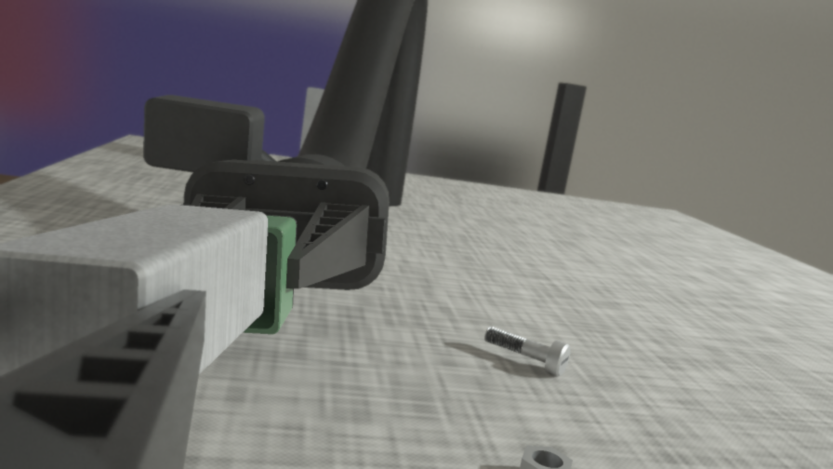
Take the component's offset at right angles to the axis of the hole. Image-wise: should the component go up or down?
Down

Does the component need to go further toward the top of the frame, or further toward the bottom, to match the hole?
Further toward the bottom

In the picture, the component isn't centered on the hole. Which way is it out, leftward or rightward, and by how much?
Rightward, 1.2 mm

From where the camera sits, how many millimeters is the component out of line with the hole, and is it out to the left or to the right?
1.2 mm, to the right

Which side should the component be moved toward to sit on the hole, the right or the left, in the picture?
left

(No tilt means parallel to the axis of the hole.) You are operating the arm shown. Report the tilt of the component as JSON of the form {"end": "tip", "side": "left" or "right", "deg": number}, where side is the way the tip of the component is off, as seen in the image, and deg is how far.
{"end": "tip", "side": "right", "deg": 3}
